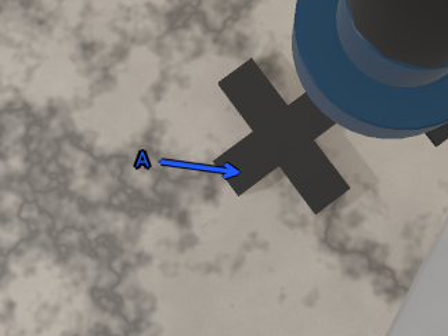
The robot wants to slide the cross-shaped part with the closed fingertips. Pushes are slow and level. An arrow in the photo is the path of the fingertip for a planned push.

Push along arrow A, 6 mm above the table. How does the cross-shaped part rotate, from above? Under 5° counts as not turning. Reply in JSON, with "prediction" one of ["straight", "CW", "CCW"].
{"prediction": "CCW"}
